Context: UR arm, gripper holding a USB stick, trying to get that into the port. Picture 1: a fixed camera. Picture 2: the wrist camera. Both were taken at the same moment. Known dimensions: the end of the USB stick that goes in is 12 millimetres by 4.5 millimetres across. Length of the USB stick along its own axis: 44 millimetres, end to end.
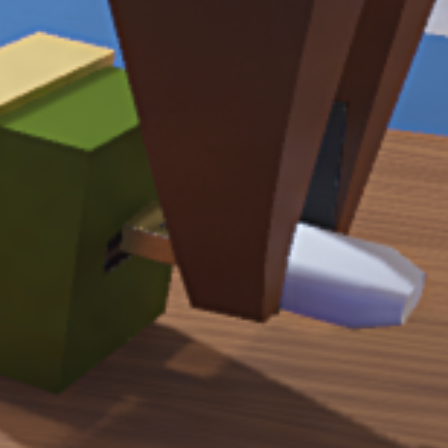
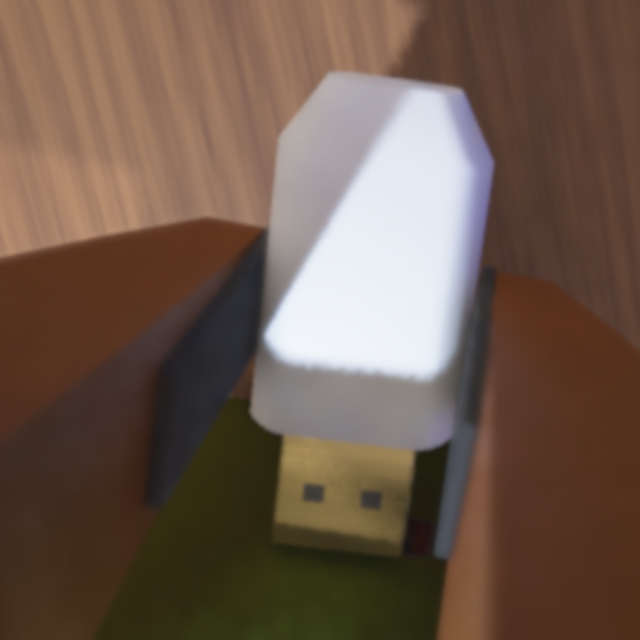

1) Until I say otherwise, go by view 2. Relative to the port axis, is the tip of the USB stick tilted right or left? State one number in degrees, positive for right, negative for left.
3
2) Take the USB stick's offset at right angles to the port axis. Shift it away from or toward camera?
Away
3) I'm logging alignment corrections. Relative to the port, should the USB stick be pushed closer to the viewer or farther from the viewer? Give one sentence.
It should be pushed farther from the viewer.
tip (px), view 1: [135, 224]
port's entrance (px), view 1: [124, 244]
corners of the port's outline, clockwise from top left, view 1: [108, 241], [145, 217], [140, 247], [104, 272]
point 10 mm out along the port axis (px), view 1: [182, 261]
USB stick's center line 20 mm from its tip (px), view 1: [256, 257]
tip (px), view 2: [340, 537]
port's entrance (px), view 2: [366, 527]
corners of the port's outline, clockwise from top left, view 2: [309, 500], [432, 524], [425, 556], [294, 531]
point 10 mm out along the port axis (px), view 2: [383, 435]
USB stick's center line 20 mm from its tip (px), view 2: [364, 341]
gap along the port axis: 0.5 mm
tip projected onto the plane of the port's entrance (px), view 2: [339, 541]
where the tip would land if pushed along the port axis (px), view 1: [133, 223]
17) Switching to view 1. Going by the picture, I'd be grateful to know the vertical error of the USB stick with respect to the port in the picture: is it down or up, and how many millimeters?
Up, 3.4 mm
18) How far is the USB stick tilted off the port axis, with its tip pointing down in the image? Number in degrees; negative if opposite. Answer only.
1
